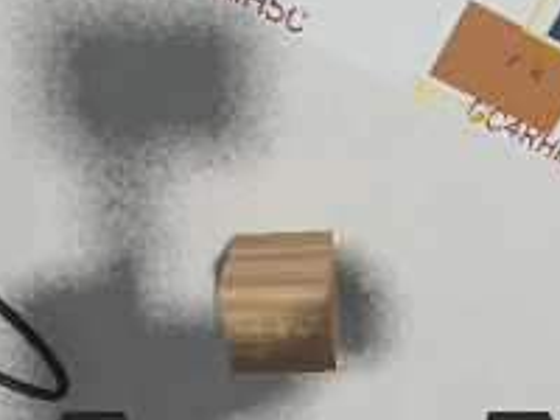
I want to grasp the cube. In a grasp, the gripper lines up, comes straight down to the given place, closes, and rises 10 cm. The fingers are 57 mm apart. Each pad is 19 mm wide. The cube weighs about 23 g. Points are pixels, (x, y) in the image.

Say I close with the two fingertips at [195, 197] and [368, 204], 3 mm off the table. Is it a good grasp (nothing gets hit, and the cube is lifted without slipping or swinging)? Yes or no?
No
